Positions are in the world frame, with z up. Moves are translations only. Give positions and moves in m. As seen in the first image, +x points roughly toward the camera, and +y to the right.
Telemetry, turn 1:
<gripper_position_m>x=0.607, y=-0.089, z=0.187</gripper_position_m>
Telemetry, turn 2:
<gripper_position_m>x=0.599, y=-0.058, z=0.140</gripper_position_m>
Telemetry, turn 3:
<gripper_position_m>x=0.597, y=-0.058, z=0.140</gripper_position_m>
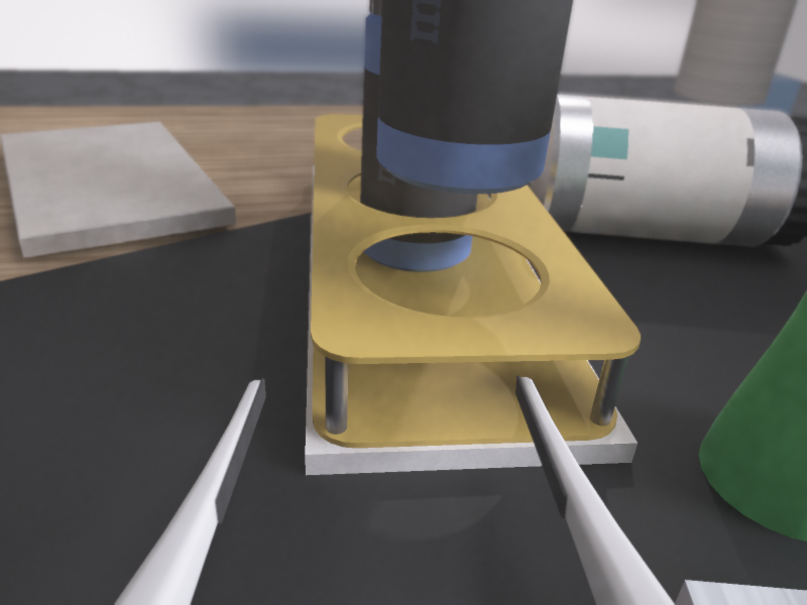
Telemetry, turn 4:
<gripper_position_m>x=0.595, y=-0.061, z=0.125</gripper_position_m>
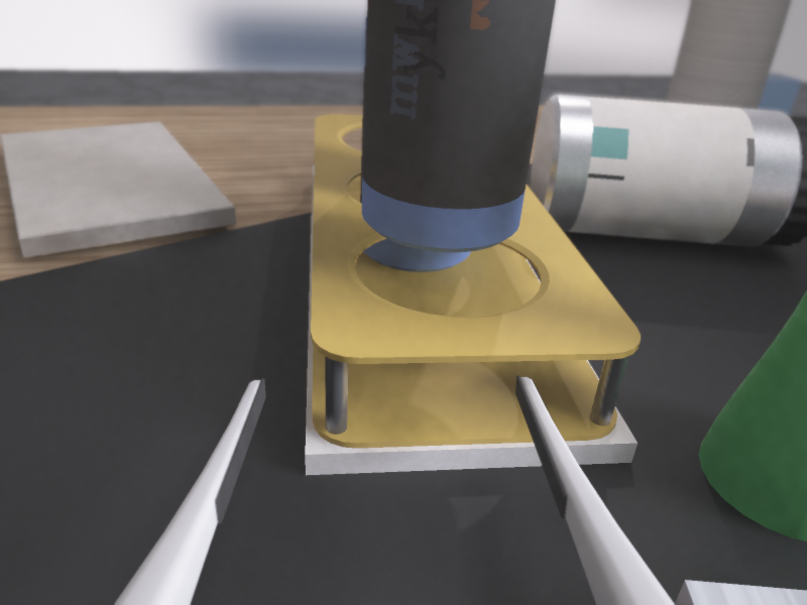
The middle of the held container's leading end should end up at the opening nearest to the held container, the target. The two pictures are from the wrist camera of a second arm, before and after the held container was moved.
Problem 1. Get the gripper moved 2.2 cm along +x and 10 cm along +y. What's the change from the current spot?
x=0.022, y=0.100, z=0.000
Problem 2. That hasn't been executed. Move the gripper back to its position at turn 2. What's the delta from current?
x=0.004, y=0.003, z=0.015
